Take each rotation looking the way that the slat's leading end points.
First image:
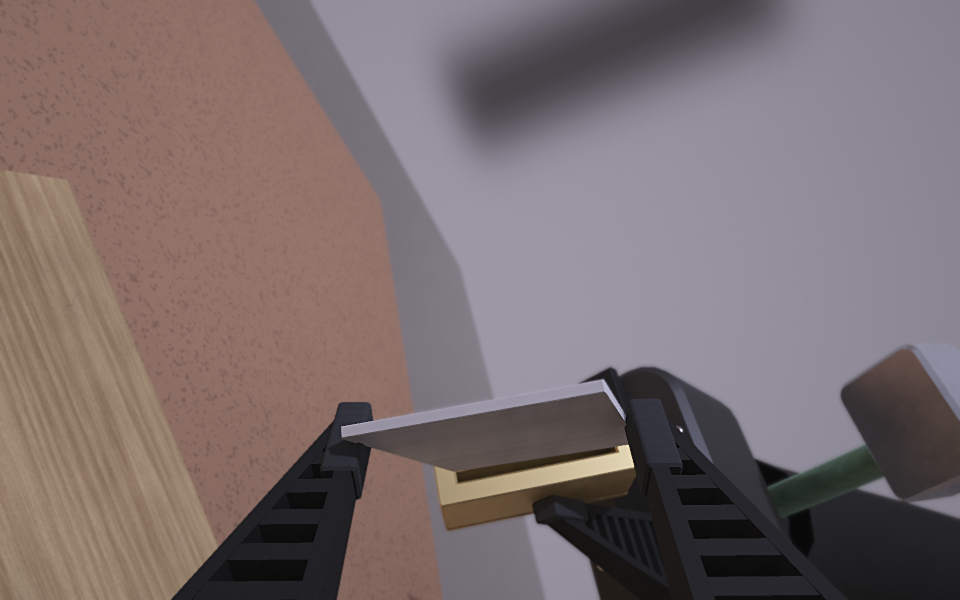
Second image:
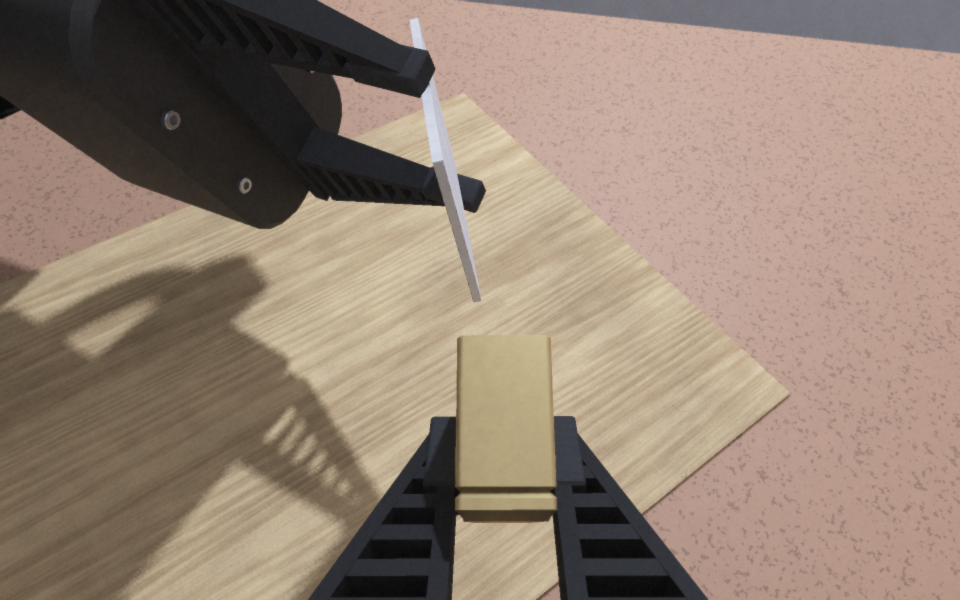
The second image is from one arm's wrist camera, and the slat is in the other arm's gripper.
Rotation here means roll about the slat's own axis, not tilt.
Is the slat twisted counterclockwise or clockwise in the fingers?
counterclockwise
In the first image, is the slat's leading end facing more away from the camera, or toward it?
away
